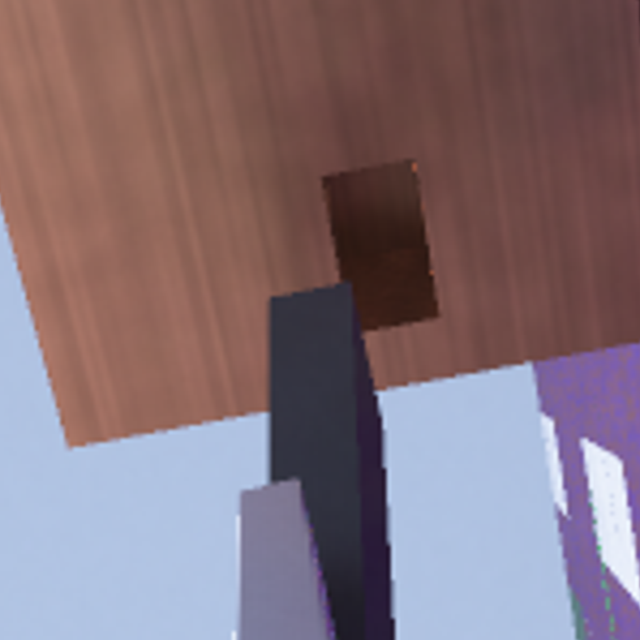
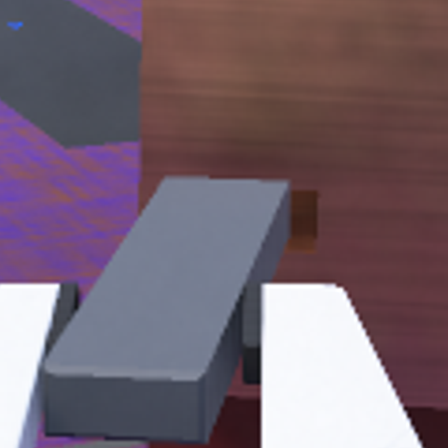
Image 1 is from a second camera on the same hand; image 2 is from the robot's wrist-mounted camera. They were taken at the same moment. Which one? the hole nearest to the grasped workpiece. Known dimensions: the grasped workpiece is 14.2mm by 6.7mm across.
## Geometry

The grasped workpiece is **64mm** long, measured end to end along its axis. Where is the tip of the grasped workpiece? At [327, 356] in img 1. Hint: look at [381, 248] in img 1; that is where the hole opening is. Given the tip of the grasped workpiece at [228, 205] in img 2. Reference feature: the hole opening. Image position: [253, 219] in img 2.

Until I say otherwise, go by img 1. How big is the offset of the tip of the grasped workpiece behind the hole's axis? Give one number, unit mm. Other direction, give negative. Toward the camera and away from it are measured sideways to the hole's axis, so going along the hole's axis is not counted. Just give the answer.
3

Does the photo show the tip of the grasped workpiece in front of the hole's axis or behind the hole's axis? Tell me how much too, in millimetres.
3 mm behind

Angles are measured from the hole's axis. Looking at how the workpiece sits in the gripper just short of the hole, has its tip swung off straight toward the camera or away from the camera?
Its tip has swung 3.8° toward the camera.

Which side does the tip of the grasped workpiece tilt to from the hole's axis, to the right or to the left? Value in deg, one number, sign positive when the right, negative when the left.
2.4

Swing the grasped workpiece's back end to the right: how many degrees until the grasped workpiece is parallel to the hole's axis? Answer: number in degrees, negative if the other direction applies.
2.4

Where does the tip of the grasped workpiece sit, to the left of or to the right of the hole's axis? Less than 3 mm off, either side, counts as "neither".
left

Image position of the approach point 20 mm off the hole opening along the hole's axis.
[398, 366]

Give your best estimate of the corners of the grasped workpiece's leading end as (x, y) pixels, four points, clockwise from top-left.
[278, 298], [344, 285], [373, 413], [310, 425]

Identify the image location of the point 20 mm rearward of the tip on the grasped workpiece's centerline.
[331, 503]

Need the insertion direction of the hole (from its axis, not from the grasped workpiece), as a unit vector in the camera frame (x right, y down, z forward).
[0.03, -0.63, 0.78]

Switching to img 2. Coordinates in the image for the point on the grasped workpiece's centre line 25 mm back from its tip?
[194, 270]

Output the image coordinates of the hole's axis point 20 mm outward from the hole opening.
[241, 276]

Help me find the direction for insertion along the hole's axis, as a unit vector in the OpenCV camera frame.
[0.06, -0.33, 0.94]

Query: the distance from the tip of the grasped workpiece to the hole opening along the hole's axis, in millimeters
12

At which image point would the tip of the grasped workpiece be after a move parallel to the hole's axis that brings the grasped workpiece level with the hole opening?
[236, 172]

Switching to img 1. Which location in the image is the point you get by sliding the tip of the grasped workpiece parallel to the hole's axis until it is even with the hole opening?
[319, 284]

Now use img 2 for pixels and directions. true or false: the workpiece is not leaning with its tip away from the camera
false

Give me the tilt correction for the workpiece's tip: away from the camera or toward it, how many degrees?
Toward the camera, 1.9°

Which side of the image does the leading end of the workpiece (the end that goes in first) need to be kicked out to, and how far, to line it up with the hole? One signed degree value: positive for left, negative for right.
4.1°

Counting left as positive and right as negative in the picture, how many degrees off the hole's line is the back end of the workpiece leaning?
4.1°
